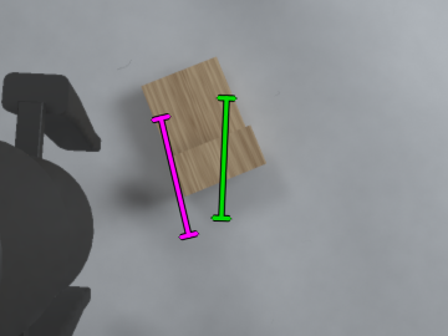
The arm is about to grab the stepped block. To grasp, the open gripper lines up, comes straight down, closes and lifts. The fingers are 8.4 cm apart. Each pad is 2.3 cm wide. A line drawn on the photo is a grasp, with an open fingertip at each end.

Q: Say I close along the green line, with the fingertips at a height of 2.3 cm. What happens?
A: It's held firmly, and lifts cleanly.
